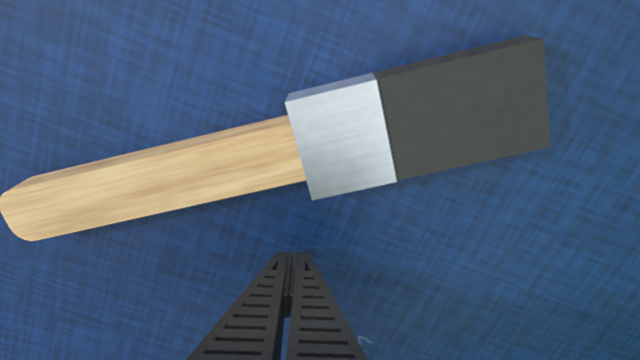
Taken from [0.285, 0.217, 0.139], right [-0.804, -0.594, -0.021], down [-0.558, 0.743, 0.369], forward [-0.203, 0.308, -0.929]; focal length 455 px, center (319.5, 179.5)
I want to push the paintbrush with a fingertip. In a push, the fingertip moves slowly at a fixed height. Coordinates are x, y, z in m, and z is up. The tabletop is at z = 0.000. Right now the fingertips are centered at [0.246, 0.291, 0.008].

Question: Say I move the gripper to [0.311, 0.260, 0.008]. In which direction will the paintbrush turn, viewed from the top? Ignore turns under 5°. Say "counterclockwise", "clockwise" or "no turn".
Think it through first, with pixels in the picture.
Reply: The push goes from [293, 263] to [169, 69].
In the picture, it goes mostly up.
The center of mass is at [290, 148].
The push's line passes left of the center of mass.
Pushing up, left of the center of mass, turns it clockwise.
Answer: clockwise

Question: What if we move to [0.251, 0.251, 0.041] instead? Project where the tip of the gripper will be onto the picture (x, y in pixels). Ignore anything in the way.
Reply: [360, 214]

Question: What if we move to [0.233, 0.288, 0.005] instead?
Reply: [326, 273]
